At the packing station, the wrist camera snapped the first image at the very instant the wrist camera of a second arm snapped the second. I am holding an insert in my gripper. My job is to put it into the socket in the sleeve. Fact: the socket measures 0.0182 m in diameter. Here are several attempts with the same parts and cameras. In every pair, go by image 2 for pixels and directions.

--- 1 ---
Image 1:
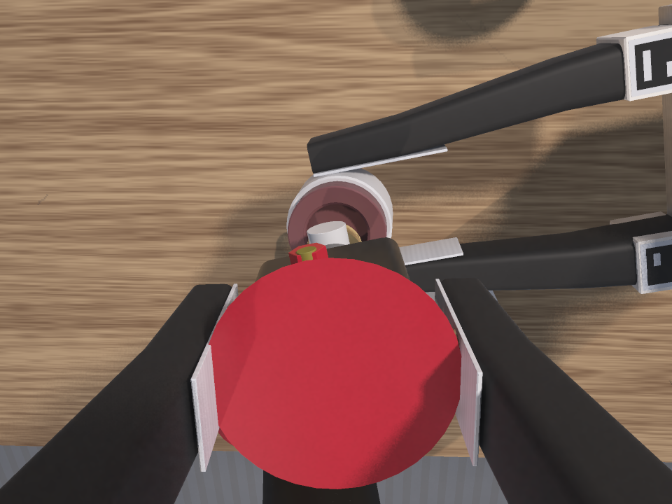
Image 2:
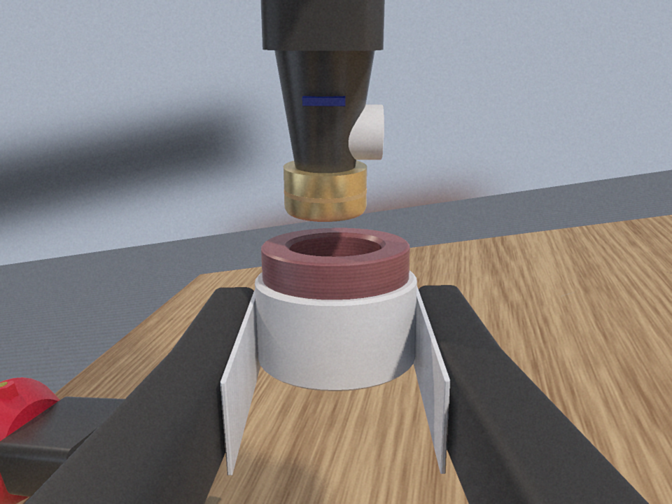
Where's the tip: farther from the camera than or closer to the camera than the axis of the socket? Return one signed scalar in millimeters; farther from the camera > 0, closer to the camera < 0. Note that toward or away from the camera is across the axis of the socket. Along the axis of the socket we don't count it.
0.3

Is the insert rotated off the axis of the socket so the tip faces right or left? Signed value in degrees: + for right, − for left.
-1

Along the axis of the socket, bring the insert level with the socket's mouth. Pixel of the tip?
[325, 243]

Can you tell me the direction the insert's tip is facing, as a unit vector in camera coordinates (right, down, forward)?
[0.00, 0.94, 0.35]

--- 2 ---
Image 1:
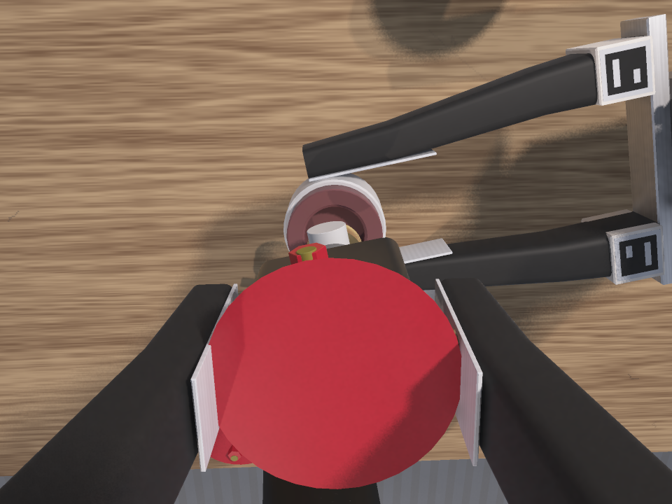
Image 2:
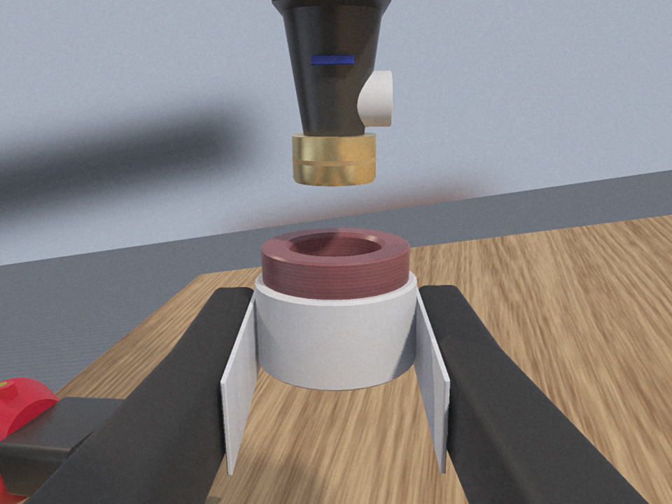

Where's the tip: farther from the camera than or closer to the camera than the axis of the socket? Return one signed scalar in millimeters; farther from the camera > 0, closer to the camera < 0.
0.0

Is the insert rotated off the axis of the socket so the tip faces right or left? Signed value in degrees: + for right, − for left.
0

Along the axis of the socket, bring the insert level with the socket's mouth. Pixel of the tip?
[335, 243]

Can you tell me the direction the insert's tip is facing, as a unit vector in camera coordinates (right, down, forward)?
[0.01, 0.97, 0.25]

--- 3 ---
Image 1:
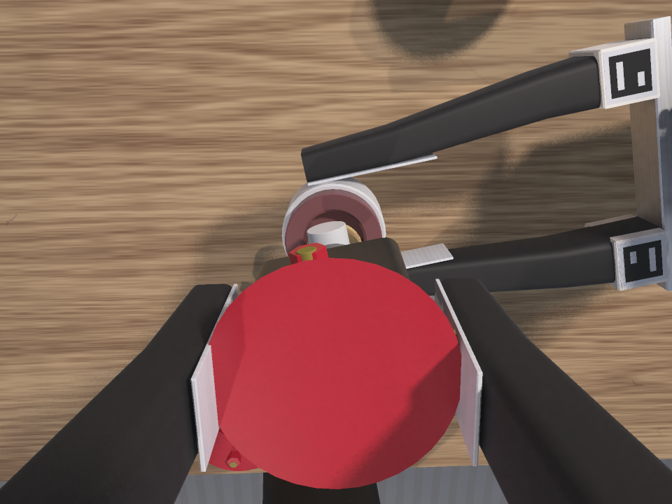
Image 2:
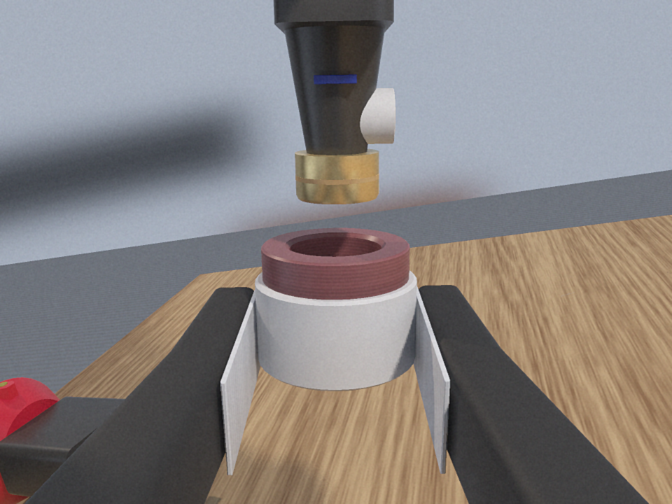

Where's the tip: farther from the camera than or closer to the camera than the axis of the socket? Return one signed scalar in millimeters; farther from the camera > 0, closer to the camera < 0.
-0.5

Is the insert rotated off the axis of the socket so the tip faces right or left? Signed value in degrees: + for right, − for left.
0

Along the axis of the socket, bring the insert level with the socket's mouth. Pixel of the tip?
[338, 244]

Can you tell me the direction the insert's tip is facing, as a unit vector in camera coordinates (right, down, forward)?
[0.02, 0.97, 0.26]
